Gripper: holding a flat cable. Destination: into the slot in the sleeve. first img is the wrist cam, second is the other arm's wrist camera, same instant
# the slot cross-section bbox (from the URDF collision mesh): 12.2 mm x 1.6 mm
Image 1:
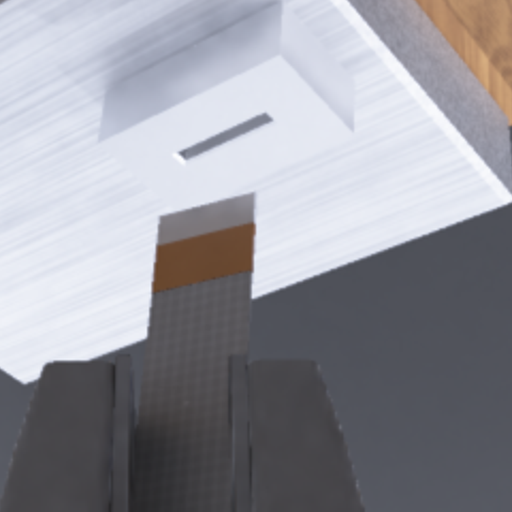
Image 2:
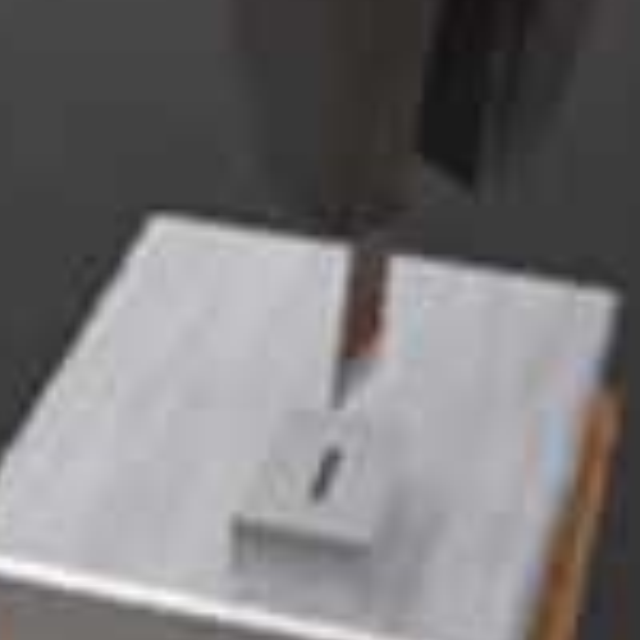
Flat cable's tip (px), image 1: (207, 205)
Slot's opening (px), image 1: (224, 139)
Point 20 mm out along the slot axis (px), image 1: (211, 286)
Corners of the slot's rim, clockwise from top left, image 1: (176, 155), (265, 114), (273, 122), (184, 163)
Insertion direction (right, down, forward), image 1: [0.07, -0.82, 0.57]
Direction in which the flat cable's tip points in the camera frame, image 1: [0.06, -0.82, 0.57]
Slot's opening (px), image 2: (325, 470)
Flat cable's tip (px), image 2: (354, 386)
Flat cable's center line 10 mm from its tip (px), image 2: (365, 301)
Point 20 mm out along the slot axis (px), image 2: (347, 304)
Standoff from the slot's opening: 11 mm
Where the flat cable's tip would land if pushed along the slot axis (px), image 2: (342, 474)
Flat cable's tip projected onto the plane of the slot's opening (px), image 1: (214, 129)
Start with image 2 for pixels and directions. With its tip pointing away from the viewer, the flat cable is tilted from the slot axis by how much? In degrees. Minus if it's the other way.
0.0
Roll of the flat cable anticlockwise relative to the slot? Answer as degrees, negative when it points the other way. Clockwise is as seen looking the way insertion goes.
-11.2
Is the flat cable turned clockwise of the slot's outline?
Yes.
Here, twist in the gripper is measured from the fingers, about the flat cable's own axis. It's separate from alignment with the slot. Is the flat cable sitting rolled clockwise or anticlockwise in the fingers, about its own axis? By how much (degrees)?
27.0 deg anticlockwise
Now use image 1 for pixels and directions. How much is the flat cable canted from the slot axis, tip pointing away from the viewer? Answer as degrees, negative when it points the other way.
-0.3
